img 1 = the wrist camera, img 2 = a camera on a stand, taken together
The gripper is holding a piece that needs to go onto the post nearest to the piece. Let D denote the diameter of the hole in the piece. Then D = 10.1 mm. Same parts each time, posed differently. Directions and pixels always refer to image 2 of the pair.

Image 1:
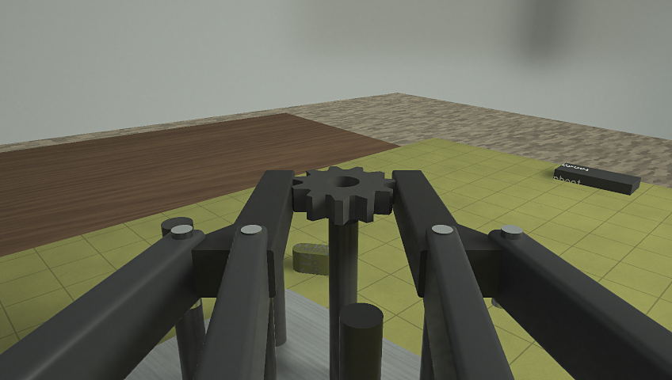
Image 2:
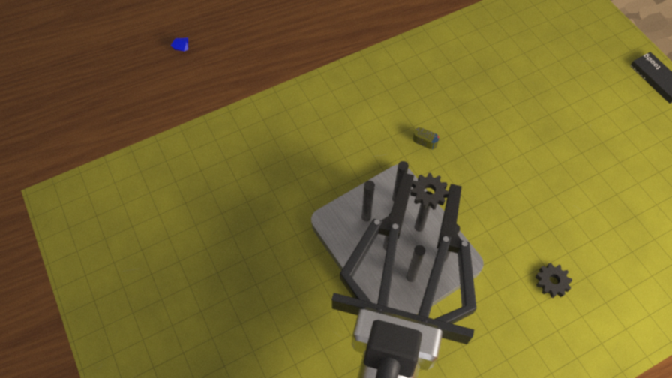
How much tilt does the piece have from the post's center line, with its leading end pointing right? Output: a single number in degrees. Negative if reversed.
0

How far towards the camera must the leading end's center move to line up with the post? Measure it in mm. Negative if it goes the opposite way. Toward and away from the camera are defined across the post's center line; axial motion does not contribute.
-0.2
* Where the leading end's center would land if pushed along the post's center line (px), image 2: (427, 196)

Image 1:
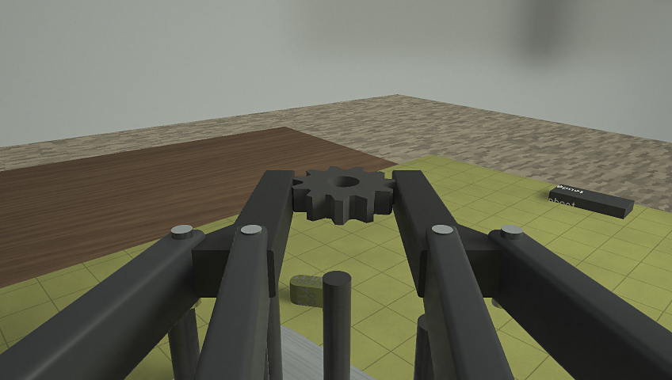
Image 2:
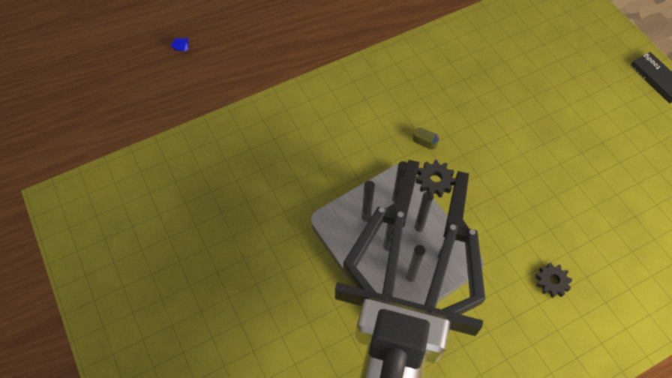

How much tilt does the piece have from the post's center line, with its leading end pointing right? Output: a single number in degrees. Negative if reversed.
0

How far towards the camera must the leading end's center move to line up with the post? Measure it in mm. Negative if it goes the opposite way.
+1.6
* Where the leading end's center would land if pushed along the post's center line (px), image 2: (430, 195)

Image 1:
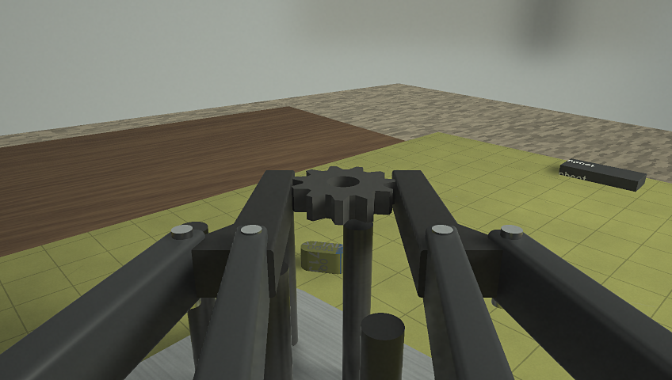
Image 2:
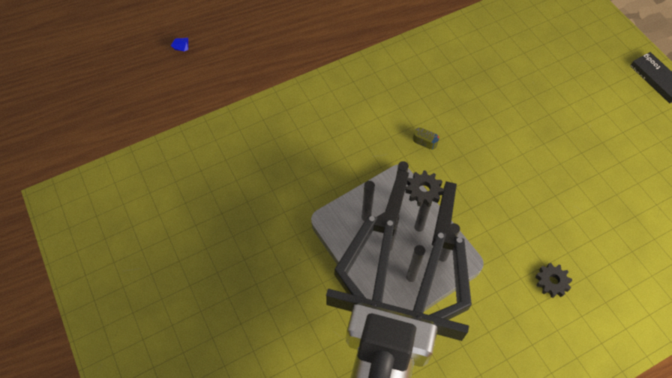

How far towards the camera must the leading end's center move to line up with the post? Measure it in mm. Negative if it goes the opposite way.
+0.2
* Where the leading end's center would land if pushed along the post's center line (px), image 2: (422, 194)
